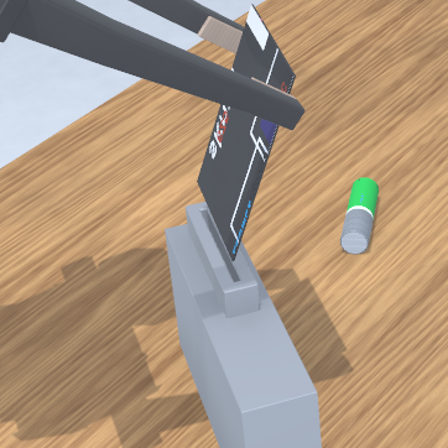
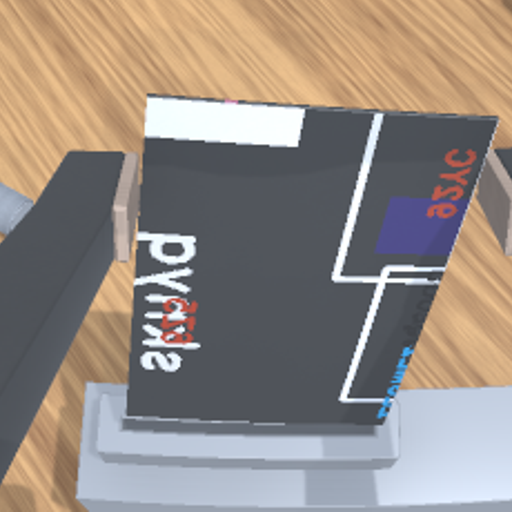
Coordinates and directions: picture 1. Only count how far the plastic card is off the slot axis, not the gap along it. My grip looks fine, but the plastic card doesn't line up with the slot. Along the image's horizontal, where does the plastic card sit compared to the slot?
To the left of it.
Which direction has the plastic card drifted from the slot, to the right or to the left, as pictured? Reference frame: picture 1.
It has drifted to the left.
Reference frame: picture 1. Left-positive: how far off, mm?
1.0 mm
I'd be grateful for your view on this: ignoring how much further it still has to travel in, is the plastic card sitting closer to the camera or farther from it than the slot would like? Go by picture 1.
closer
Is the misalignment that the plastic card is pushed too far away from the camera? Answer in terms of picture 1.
No
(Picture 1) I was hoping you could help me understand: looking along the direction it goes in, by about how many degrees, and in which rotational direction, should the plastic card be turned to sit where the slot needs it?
2° clockwise
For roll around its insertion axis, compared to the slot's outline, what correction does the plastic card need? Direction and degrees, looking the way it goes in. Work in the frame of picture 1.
Clockwise 2°
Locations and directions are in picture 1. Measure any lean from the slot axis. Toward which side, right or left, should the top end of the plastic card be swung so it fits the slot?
left
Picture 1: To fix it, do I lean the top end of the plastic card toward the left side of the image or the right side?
Left side
